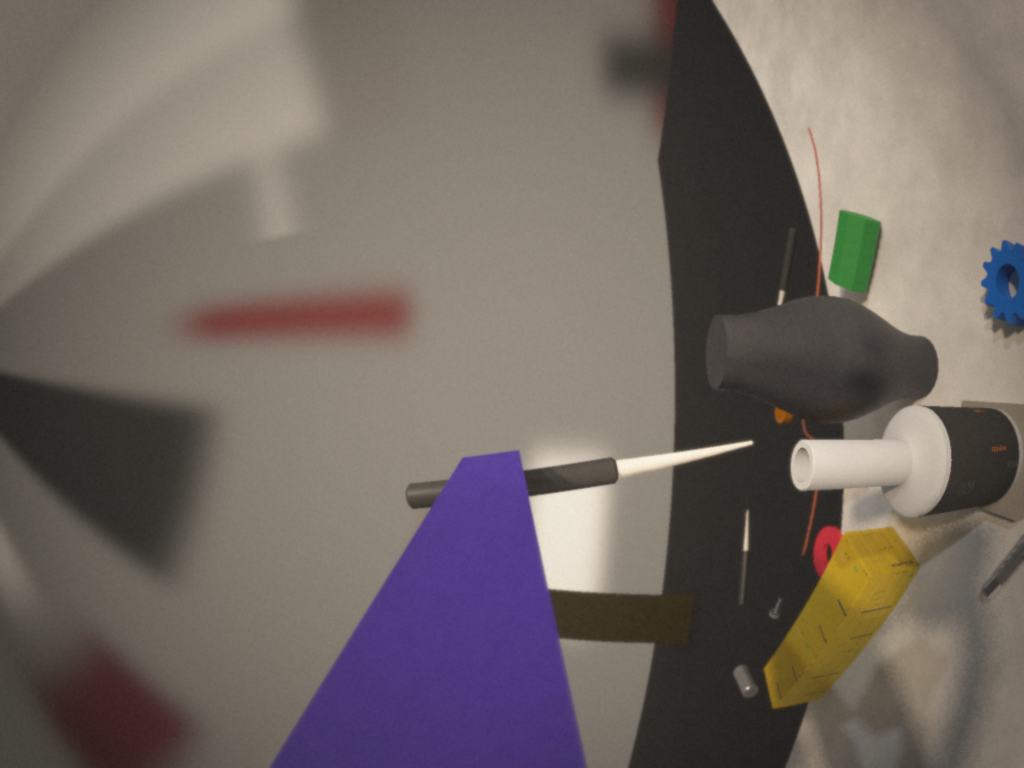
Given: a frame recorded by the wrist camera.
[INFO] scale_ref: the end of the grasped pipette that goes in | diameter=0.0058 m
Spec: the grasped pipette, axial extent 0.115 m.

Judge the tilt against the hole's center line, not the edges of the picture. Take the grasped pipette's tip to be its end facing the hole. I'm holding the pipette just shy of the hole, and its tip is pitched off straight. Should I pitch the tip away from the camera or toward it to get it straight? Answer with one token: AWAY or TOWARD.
TOWARD
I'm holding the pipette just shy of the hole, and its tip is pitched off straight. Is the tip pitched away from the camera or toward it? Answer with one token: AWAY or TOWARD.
AWAY
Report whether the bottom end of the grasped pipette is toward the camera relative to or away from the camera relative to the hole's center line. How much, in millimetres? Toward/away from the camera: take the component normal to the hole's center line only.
0.6 mm away
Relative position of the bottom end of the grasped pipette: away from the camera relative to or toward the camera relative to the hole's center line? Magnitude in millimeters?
0.6 mm away
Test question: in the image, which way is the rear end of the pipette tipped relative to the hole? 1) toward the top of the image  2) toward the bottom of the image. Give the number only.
2
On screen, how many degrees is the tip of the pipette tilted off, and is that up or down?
12°, up
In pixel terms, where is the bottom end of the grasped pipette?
x=751, y=442
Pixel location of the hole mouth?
x=801, y=465
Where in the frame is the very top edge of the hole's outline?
x=802, y=447
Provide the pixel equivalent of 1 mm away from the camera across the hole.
1.3
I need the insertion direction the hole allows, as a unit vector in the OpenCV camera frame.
[0.98, 0.04, -0.19]
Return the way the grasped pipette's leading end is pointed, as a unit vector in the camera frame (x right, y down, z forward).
[0.99, -0.15, -0.06]
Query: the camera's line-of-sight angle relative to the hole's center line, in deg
60
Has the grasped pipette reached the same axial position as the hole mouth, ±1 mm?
No
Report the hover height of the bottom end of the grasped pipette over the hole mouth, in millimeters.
20.3
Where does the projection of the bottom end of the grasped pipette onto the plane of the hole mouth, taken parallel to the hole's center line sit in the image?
x=801, y=443
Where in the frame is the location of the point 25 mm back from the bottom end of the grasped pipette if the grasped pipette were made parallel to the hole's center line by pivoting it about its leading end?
x=682, y=441
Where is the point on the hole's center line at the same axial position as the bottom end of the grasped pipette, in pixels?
x=751, y=465
